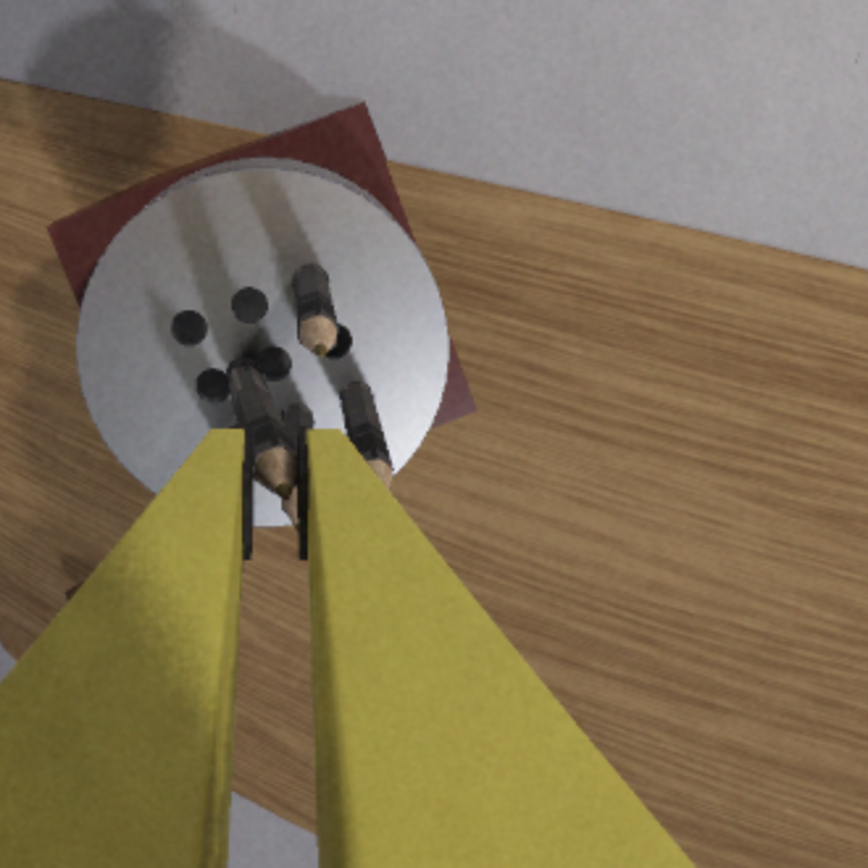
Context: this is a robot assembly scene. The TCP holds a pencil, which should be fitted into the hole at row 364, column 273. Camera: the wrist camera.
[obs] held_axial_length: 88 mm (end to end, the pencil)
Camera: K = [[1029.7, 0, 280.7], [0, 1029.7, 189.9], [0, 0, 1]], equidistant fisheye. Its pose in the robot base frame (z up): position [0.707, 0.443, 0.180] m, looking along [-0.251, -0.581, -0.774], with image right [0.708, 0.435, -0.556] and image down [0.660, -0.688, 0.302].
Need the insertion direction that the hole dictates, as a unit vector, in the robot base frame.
[-0.32, -0.50, -0.80]

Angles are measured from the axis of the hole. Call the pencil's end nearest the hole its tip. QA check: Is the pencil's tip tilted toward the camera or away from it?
The tip is tilted 6° away from the camera.

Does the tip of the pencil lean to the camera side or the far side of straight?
It leans to the far side, by 6°.

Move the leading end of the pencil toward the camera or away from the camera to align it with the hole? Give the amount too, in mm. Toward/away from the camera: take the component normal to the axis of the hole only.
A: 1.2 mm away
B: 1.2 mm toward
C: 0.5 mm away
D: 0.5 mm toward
B

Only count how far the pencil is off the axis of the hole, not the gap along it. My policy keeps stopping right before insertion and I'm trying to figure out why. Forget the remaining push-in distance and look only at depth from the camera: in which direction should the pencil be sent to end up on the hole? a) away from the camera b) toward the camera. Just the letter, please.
b

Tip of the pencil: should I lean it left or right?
Right.

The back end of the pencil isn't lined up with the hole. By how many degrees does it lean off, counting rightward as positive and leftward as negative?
+5°

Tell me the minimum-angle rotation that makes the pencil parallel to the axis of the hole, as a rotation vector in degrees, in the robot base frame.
[8, -2, -2]

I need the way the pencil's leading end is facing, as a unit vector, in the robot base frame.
[-0.33, -0.61, -0.72]

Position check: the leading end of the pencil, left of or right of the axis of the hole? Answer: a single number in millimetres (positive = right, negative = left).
-6.5

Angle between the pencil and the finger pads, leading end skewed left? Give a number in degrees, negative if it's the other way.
+6

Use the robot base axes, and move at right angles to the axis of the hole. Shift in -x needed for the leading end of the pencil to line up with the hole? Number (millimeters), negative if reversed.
-4.2
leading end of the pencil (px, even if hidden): [242, 373]
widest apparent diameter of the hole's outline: 37 px
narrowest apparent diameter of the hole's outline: 35 px
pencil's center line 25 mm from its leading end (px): [251, 397]
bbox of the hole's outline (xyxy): [254, 346, 292, 381]
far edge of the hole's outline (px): [272, 381]
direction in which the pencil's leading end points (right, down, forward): [-0.10, -0.01, 0.99]
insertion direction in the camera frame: [0.00, -0.11, 0.99]
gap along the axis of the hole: 4.8 mm
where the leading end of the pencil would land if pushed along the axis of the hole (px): [243, 367]
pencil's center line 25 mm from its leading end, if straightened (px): [237, 410]
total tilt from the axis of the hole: 8°
